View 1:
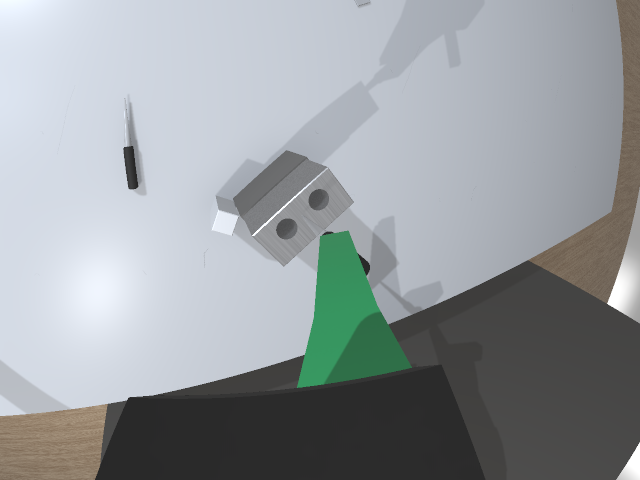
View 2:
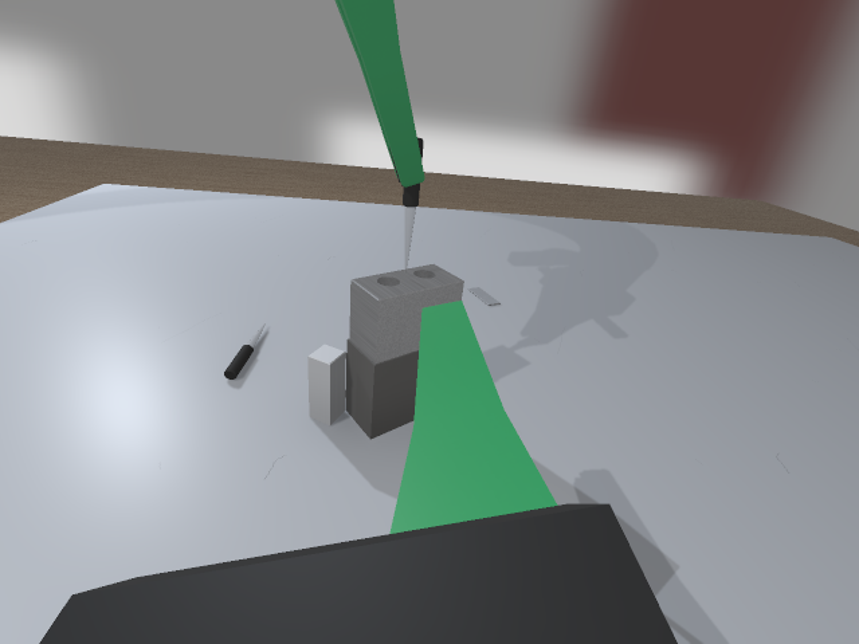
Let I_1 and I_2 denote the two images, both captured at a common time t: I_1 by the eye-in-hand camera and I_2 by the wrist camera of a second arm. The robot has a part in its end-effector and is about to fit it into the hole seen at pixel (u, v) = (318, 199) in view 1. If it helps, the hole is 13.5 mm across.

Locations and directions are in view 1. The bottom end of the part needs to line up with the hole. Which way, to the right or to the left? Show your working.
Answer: Tip at (302, 216), hole at (318, 199)
Gap along the axis ≈ 3.2 mm
Pushed straight in, it lands at (301, 214)
Its miss has a component of 18.2 px to the left
Scale that way ≈ 1.56 px/mm
Offset = 18.2 / 1.56 = 11.7 mm
Answer: right
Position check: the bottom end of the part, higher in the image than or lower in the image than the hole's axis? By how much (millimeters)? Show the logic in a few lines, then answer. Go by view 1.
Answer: Tip at (302, 216), hole at (318, 199)
Gap along the axis ≈ 3.2 mm
Pushed straight in, it lands at (301, 214)
Its miss has a component of 12.7 px toward the bottom of the picture
Scale that way ≈ 1.58 px/mm
Offset = 12.7 / 1.58 = 8.0 mm
Answer: lower, 8.0 mm
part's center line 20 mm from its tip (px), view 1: (313, 226)
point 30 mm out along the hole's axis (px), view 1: (339, 213)
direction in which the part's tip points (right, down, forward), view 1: [-0.37, -0.35, 0.86]
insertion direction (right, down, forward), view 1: [-0.37, -0.35, 0.86]
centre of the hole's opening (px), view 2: (424, 274)
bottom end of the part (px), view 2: (405, 272)
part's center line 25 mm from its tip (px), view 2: (408, 231)
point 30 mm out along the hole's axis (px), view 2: (429, 226)
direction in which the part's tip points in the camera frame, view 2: [-0.09, 0.89, 0.45]
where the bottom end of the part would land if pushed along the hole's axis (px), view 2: (405, 277)
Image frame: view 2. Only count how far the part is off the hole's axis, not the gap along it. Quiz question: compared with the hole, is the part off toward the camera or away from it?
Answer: Toward it
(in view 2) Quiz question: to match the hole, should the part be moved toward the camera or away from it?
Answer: Away from it
